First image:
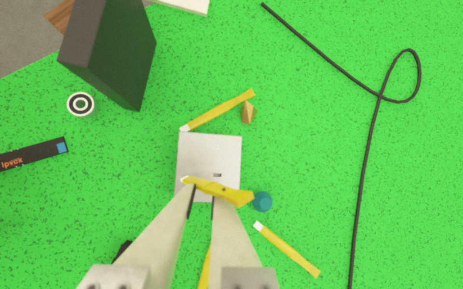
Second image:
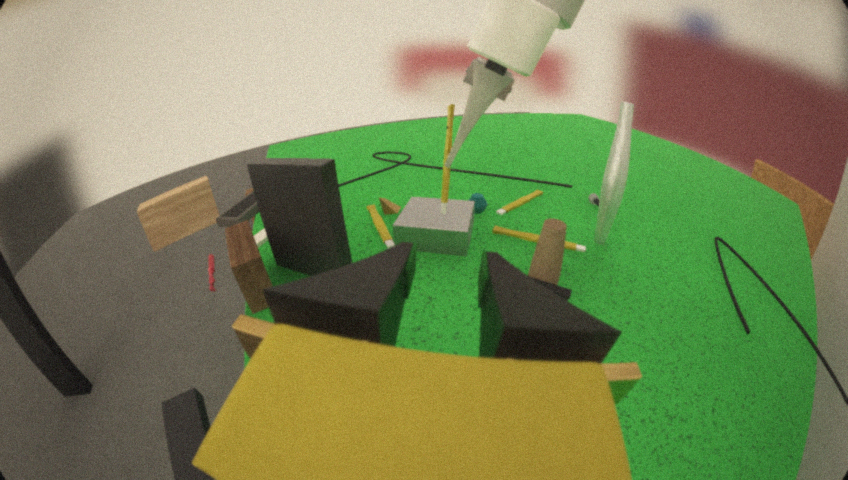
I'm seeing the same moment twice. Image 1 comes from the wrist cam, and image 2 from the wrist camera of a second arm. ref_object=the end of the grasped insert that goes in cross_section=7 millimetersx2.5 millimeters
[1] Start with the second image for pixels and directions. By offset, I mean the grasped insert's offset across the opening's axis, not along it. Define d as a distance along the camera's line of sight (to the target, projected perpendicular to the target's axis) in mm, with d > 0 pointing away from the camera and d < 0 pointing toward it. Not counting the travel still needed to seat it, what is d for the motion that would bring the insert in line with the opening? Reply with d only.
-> 30.4
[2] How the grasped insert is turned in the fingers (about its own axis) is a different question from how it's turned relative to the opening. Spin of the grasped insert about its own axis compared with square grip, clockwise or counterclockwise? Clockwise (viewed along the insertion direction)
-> counterclockwise
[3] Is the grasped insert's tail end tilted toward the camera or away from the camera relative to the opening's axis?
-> away
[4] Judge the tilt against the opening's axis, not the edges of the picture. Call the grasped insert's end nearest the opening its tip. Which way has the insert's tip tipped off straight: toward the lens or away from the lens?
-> Toward the lens, by 21°.
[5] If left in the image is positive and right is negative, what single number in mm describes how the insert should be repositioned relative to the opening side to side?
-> -1.8 mm
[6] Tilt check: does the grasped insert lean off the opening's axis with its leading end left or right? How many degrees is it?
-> left, 5°
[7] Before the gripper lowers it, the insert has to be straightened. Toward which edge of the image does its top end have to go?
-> Left
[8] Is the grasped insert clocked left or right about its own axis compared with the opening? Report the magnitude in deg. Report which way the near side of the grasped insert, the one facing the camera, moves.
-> Hard to tell from this view: somewhere between 0° and 32° right. A closer look or another angle would help.
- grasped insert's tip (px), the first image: (184, 178)
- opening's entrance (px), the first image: (217, 175)
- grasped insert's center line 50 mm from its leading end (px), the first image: (207, 186)
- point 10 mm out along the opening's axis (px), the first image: (218, 175)
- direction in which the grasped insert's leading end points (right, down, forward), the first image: [-0.52, 0.04, 0.85]
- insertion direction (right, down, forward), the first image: [-0.17, 0.09, 0.98]
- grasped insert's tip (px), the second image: (443, 213)
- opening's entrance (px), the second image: (445, 208)
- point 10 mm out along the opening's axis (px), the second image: (445, 198)
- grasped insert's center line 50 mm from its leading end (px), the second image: (447, 154)
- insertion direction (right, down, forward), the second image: [0.03, 0.85, 0.53]
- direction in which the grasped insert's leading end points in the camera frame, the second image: [-0.07, 0.98, 0.19]
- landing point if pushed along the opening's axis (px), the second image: (443, 223)
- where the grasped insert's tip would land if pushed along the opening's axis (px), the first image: (184, 177)
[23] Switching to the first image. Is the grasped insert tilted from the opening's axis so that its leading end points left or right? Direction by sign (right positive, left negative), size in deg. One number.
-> -22
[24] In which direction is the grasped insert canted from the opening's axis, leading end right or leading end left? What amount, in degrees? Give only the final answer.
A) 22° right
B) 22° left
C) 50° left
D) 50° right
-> B
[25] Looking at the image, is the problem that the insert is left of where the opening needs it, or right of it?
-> It's left of it.
